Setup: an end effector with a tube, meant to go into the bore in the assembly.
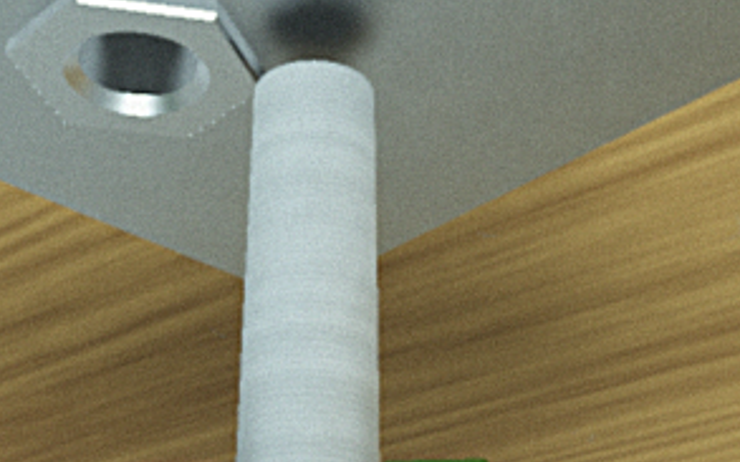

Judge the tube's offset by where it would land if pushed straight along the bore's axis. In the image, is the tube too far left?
No
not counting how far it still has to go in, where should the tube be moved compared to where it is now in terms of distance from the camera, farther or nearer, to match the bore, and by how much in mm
farther, 1.6 mm
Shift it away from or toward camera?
Away
